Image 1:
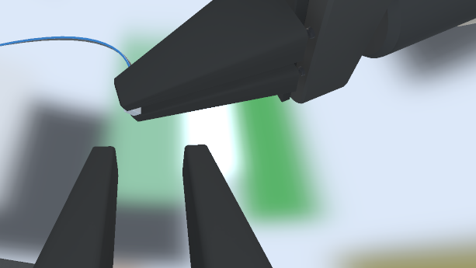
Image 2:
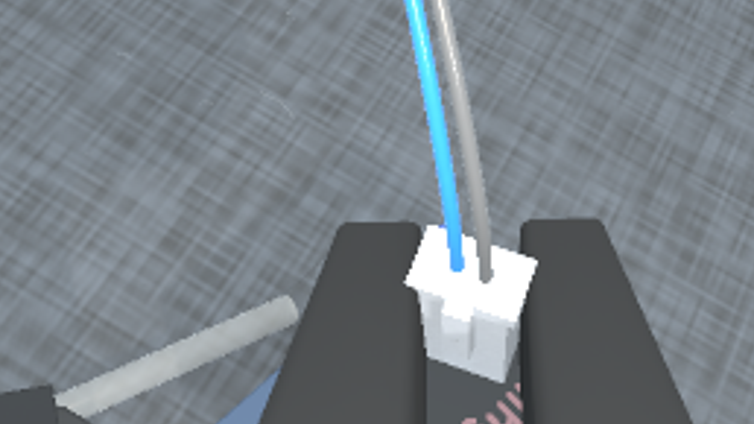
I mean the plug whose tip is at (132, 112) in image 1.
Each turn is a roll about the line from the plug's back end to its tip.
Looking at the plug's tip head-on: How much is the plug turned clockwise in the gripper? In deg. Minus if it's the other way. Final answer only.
-21
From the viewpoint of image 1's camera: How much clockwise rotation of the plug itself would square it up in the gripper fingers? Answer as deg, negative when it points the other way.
21
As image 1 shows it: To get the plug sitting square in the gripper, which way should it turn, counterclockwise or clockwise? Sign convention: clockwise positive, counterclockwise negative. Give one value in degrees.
21
